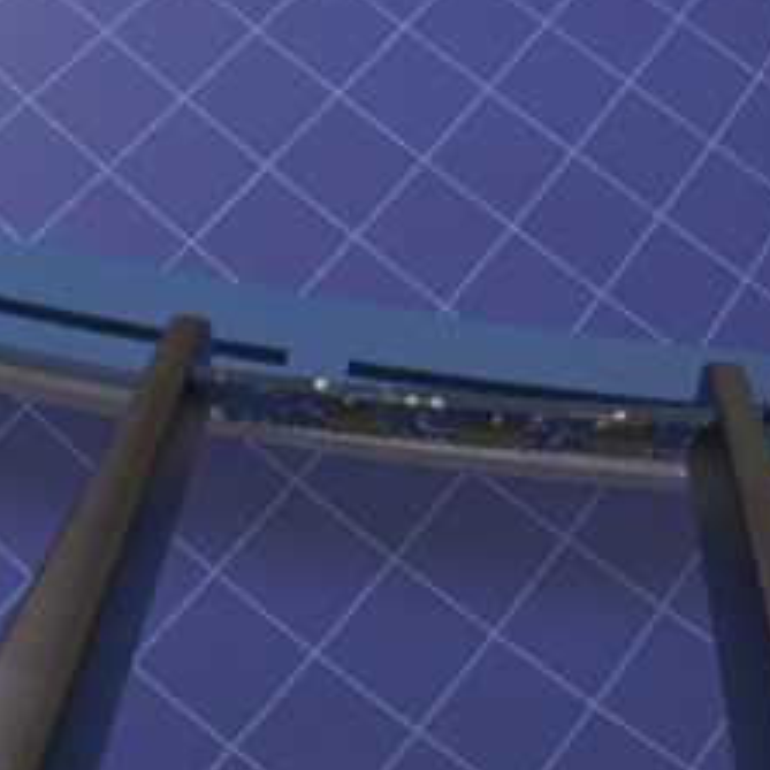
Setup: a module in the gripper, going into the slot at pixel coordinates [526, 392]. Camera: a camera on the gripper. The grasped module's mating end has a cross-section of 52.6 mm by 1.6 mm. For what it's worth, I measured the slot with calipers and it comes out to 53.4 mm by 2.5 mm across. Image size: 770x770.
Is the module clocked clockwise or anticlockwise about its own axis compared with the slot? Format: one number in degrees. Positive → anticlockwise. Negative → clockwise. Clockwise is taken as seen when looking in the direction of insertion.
1

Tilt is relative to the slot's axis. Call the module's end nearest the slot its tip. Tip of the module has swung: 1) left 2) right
2

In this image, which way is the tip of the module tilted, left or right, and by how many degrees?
Right, 8 degrees

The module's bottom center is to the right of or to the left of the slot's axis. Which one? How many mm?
left, 18.0 mm

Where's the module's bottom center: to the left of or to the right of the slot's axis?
left

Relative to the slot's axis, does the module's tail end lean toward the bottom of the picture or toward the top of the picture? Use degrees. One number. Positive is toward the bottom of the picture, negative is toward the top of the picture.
7

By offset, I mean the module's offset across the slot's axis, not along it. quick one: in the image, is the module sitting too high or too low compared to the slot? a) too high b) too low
b
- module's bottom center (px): [445, 439]
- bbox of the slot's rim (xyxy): [347, 360, 695, 417]
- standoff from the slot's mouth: 32.0 mm
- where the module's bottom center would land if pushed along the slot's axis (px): [405, 491]
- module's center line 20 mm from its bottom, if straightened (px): [479, 394]
